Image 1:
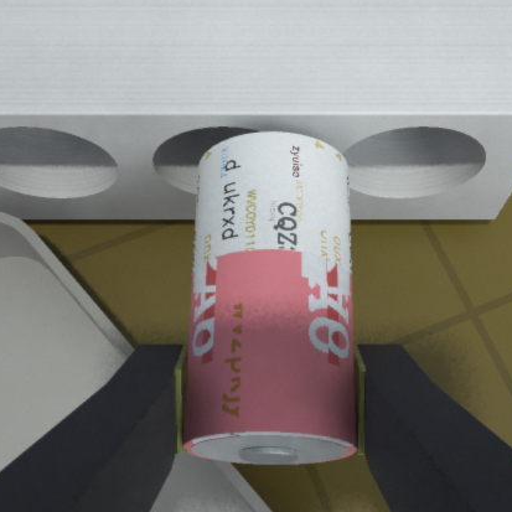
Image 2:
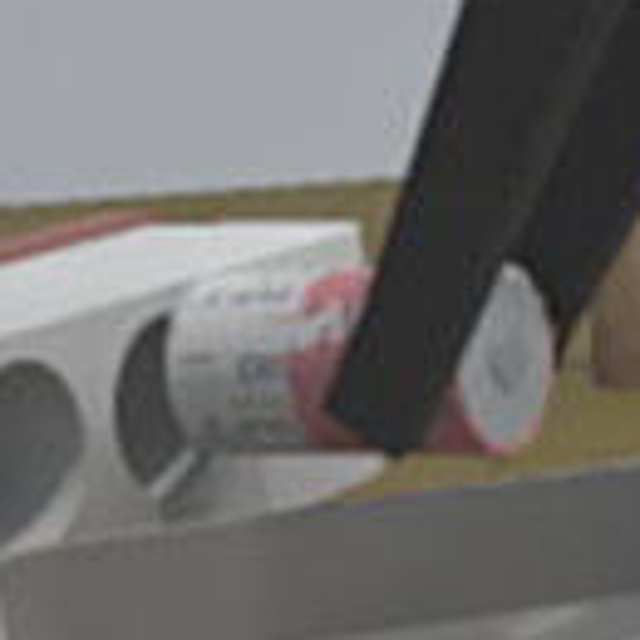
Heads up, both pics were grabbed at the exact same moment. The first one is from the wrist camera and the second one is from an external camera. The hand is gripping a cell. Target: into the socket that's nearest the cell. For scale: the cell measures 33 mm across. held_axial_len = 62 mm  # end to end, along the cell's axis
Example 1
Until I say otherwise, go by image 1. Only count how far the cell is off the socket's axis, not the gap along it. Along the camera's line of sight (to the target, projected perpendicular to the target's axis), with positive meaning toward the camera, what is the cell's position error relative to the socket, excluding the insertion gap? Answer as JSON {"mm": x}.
{"mm": 5.6}
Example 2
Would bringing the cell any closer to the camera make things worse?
Yes
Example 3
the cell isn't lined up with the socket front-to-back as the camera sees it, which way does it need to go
back, away from the camera
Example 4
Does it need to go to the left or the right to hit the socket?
left
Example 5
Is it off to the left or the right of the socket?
right
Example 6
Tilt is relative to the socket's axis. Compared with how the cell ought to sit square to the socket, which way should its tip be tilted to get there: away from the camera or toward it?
Toward it
